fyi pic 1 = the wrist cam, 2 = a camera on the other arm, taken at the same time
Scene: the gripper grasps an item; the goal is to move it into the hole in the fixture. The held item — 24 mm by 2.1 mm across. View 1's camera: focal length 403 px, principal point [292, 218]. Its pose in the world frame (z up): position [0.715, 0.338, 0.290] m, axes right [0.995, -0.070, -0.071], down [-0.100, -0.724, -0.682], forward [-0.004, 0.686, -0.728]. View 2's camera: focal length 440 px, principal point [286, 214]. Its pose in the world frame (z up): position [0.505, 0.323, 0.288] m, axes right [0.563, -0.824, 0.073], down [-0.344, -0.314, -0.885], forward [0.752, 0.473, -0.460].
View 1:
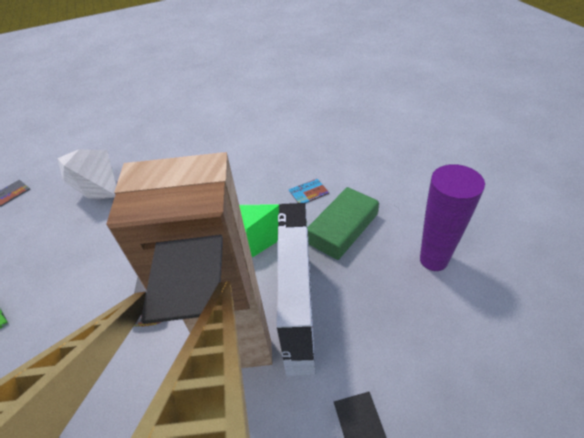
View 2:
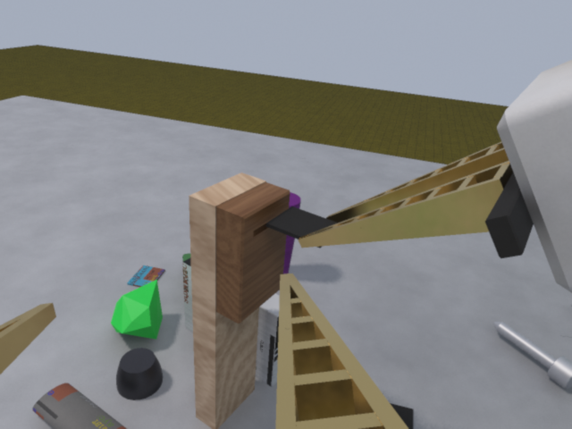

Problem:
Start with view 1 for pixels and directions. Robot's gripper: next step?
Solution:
Shift the item 4.8 mm left and 5.5 mm away from the camera. Then guide it straight in.
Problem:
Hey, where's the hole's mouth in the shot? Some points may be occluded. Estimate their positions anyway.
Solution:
[175, 243]
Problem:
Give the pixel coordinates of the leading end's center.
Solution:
[189, 239]
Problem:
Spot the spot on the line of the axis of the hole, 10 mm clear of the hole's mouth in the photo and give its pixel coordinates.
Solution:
[172, 264]
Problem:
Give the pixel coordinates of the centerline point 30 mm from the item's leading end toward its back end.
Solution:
[180, 312]
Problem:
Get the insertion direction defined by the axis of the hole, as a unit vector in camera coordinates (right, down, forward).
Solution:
[-0.08, -0.72, 0.69]
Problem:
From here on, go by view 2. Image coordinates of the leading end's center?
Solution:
[279, 215]
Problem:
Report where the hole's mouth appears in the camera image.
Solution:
[268, 224]
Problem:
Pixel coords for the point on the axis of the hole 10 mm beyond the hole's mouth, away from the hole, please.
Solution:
[284, 231]
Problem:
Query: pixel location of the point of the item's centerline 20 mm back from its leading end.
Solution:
[311, 228]
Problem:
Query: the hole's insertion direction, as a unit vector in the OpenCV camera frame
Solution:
[-0.83, -0.31, 0.46]
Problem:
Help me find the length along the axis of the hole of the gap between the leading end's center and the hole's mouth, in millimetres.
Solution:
2.3 mm
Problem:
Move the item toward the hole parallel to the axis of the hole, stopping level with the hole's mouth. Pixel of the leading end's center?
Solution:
[275, 214]
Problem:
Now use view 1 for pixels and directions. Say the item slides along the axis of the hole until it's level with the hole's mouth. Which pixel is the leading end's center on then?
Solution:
[190, 235]
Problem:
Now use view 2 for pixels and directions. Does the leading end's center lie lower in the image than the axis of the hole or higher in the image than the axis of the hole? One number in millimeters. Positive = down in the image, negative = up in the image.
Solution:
-6.4
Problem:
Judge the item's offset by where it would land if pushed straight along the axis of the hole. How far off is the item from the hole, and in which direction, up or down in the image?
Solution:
6.4 mm up
